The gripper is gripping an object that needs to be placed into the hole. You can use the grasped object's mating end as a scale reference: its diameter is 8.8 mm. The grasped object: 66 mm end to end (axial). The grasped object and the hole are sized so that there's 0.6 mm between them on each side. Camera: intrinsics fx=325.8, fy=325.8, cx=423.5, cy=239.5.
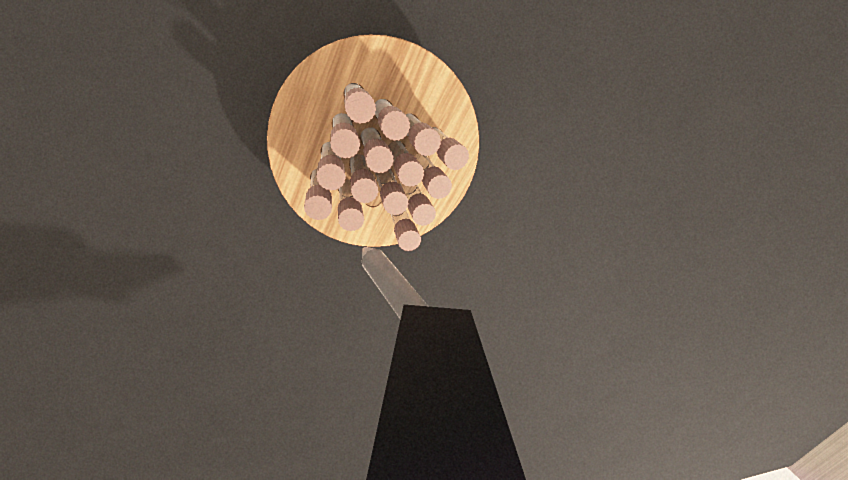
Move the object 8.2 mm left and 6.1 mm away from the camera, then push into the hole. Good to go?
No. That move goes the wrong way. Swing the object's tail end 16° left and 2° towards the camera, pivoting on its tip. Shift the object 8.2 mm right and 6.1 mm away from the camera. Then guide it straight in.

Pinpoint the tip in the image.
(365, 249)

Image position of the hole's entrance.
(373, 198)

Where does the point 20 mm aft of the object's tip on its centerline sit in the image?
(387, 277)

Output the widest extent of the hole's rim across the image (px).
19

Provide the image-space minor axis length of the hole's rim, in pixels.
17

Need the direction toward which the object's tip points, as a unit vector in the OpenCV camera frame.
[-0.50, -0.45, 0.74]

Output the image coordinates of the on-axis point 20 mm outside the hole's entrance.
(377, 214)

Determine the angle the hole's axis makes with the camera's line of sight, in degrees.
24

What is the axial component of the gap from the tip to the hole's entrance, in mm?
58.7

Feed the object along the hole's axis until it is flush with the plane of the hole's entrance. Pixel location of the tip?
(355, 191)

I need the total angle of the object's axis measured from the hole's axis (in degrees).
16
